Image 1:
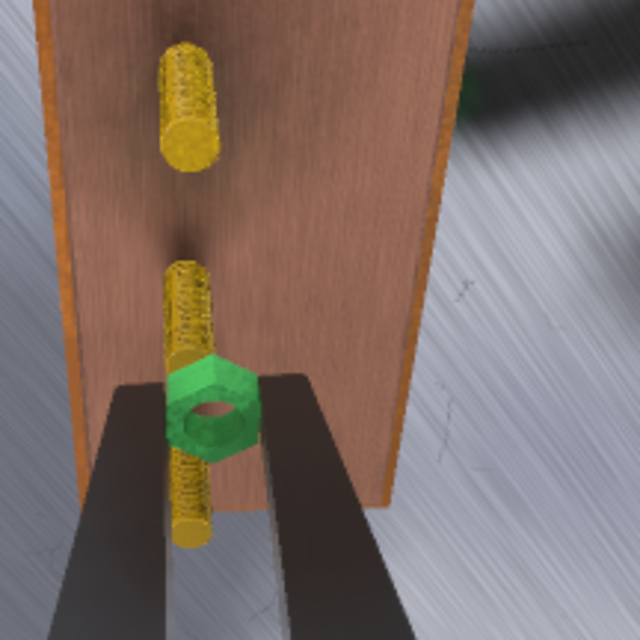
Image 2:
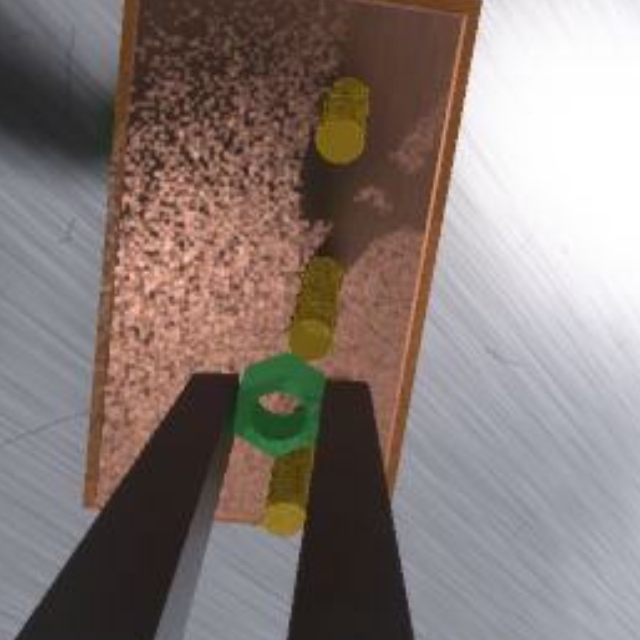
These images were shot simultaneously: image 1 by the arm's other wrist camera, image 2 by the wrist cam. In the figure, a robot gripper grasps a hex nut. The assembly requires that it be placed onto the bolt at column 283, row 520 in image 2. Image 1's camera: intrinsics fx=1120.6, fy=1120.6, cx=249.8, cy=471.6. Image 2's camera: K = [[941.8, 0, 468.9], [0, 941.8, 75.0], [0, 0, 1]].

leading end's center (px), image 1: (211, 394)
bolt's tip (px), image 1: (190, 146)
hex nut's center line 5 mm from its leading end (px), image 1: (213, 416)
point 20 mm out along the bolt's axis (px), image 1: (195, 225)
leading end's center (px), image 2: (283, 390)
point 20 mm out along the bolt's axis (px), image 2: (267, 611)
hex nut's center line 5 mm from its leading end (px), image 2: (279, 409)
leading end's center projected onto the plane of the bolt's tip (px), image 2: (291, 355)
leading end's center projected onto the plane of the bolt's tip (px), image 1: (209, 351)
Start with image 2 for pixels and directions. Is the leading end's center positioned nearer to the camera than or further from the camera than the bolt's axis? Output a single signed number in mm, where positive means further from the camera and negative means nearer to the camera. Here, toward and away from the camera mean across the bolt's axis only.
-33.1
